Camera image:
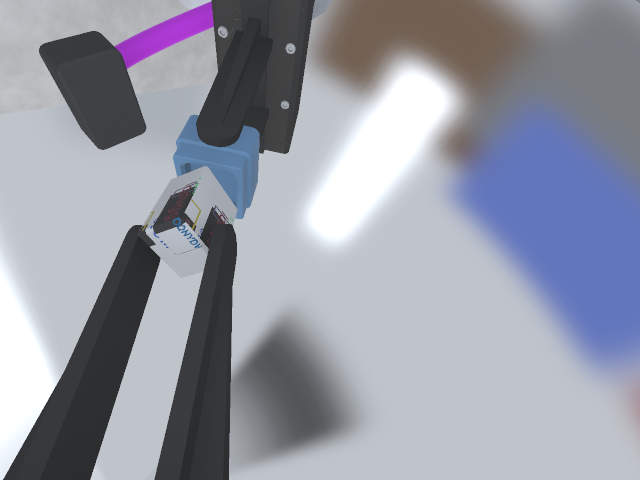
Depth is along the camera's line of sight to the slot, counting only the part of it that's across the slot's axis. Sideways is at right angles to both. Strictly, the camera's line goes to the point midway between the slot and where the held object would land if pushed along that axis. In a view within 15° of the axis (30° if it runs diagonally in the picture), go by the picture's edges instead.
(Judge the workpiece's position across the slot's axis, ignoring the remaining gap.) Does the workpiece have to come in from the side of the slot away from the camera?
No

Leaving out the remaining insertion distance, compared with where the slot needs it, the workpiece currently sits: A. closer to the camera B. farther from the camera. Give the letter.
A

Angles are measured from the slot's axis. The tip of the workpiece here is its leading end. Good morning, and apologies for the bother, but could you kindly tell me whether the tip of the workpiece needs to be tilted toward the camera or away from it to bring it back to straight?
Toward

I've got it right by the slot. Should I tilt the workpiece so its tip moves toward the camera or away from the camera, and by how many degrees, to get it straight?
Tip toward the camera, 14.9°

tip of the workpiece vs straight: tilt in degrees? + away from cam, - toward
+14.9°

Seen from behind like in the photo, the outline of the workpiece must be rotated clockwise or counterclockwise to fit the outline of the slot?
clockwise

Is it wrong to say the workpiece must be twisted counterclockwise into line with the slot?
Yes

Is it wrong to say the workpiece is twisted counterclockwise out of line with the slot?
No

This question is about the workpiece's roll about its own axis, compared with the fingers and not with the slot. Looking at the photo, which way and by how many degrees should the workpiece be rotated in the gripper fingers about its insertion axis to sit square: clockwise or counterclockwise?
clockwise, 21.4°

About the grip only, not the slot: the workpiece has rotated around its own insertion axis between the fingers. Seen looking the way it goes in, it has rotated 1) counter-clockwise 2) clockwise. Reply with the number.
1

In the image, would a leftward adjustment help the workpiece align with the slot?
No
